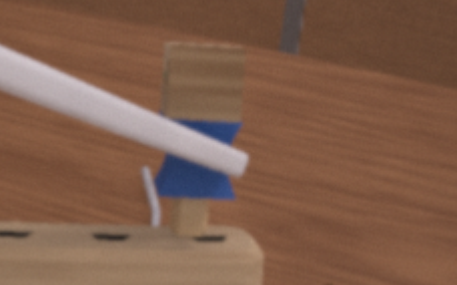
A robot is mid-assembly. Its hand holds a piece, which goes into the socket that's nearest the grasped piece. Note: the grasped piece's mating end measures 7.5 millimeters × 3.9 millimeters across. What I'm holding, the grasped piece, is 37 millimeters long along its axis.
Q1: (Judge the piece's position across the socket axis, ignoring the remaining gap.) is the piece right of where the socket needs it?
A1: no
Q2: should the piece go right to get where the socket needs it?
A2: yes
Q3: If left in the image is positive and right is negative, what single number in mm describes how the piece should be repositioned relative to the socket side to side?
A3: -3.9 mm
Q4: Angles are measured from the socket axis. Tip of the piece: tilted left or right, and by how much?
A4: Left by 2°
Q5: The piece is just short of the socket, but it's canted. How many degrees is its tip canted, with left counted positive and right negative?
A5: +2°
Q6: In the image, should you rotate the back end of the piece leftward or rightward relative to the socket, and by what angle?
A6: Leftward, 2°
